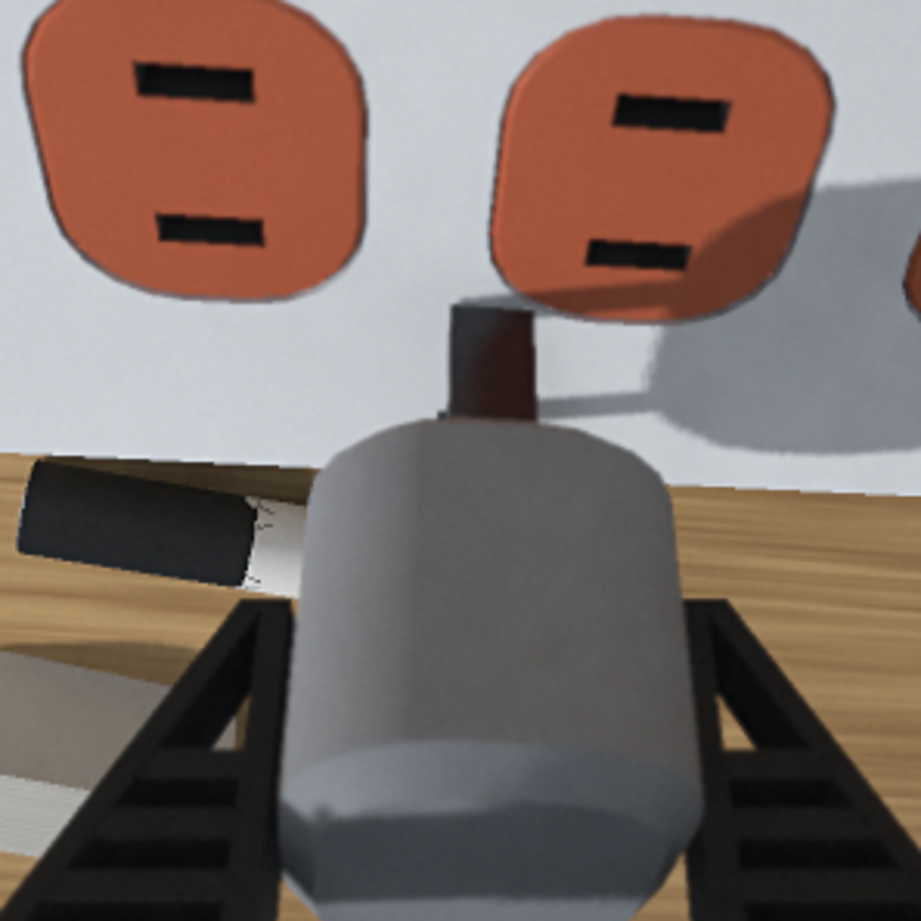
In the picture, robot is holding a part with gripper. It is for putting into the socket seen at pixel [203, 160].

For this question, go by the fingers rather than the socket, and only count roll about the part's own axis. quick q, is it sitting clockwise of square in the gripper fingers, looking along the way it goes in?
yes
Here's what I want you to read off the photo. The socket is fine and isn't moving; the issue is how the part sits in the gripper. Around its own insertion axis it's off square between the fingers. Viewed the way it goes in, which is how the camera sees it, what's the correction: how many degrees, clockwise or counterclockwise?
6 degrees counterclockwise
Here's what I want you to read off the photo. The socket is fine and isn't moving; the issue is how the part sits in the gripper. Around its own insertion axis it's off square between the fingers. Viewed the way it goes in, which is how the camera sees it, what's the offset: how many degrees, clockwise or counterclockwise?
6 degrees clockwise
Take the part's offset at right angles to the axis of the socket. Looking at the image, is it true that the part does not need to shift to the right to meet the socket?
Yes
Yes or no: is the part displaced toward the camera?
No
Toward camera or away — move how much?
18 mm toward the camera.
